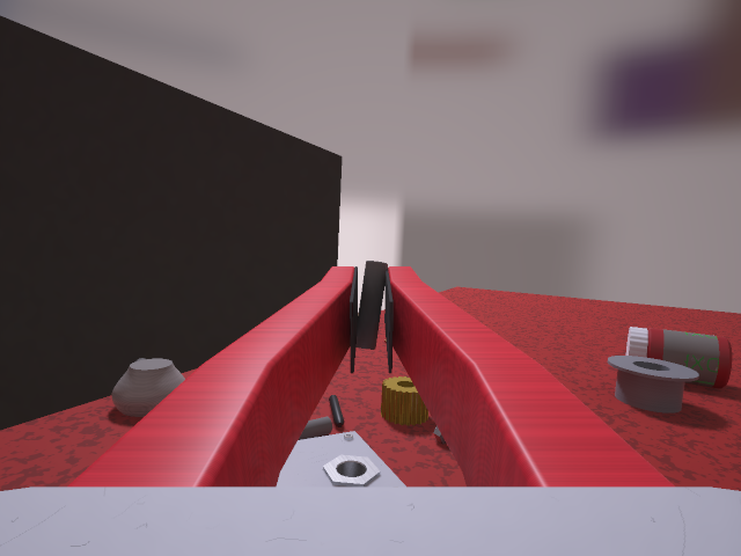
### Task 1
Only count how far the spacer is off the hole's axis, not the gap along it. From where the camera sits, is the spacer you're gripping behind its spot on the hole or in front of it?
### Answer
Behind
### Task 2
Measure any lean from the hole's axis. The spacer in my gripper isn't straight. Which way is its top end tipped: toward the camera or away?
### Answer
Away from the camera.
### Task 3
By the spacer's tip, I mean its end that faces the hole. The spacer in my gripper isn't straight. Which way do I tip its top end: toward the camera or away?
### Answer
Toward the camera.
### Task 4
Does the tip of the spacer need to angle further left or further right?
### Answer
Further right
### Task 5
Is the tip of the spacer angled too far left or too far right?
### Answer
Too far left
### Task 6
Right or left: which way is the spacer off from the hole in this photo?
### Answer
It's off to the right.
